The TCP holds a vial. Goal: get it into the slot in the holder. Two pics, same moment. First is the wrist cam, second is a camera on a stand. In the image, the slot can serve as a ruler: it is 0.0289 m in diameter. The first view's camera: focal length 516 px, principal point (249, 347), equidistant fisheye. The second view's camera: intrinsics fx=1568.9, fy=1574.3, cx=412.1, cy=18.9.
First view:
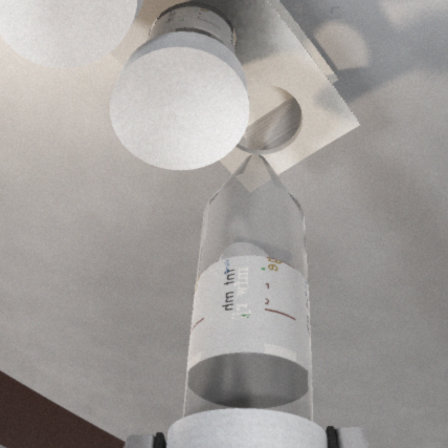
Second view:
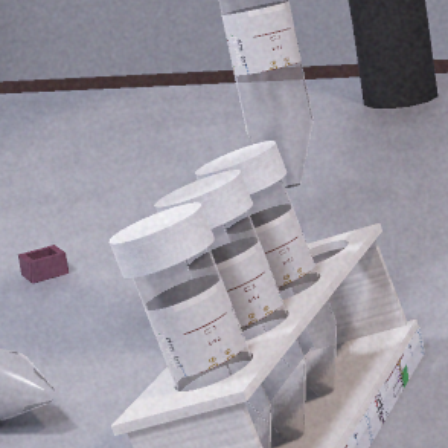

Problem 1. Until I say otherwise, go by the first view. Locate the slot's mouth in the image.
(262, 120)
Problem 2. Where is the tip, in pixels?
(255, 162)
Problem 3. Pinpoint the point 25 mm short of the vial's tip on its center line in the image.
(253, 220)
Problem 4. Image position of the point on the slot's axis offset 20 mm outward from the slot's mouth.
(266, 147)
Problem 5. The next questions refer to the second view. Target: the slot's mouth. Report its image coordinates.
(316, 254)
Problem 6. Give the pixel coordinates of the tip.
(292, 185)
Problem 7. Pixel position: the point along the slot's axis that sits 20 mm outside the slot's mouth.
(299, 210)
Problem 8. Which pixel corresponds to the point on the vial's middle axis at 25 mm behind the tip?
(280, 126)
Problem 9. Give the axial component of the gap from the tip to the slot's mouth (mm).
31.4
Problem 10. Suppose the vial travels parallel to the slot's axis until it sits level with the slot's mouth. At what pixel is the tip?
(319, 255)
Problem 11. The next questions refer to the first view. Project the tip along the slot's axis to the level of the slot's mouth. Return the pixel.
(251, 118)
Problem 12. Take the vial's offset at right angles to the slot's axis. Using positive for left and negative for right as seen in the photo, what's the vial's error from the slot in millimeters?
+3.9 mm
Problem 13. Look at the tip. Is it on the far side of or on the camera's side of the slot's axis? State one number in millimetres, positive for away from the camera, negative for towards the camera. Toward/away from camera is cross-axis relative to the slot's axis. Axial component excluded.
-1.3
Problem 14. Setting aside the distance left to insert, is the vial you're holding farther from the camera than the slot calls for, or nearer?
Nearer
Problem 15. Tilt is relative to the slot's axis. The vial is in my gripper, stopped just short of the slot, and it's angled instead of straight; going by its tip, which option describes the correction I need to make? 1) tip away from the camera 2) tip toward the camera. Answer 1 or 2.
1
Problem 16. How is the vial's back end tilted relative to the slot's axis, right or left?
left
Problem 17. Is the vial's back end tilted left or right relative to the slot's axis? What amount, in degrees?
4° left
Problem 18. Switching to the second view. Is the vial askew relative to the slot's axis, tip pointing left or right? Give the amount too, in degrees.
9° left
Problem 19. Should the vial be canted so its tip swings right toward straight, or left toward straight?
Right
